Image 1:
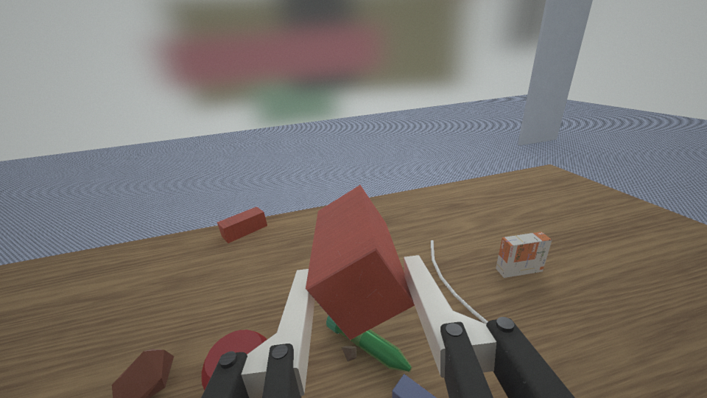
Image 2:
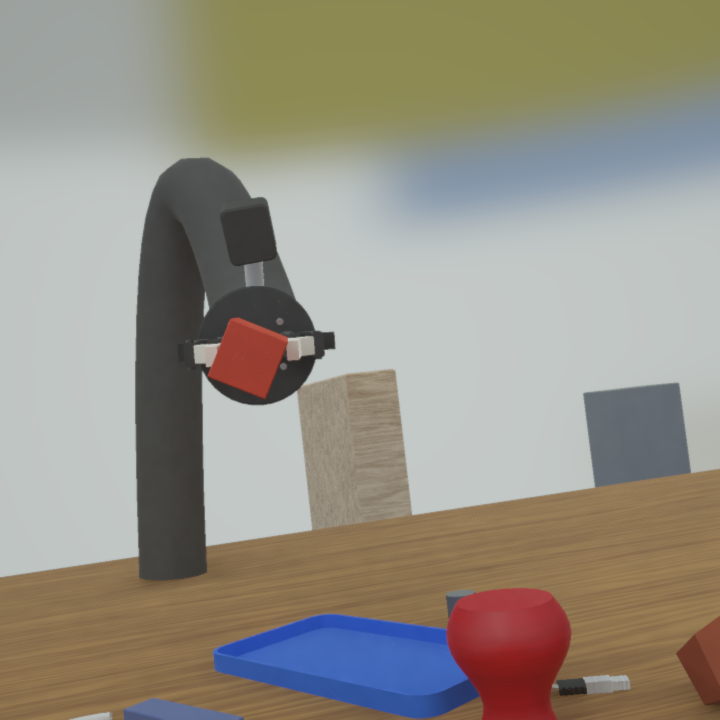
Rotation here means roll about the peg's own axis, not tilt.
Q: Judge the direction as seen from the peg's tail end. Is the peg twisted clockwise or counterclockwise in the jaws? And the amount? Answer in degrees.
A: Counterclockwise, 26°
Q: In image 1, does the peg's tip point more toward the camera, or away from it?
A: Away
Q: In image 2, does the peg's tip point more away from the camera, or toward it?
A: Toward
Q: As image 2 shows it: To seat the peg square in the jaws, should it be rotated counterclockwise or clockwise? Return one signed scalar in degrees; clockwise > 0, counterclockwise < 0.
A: -26
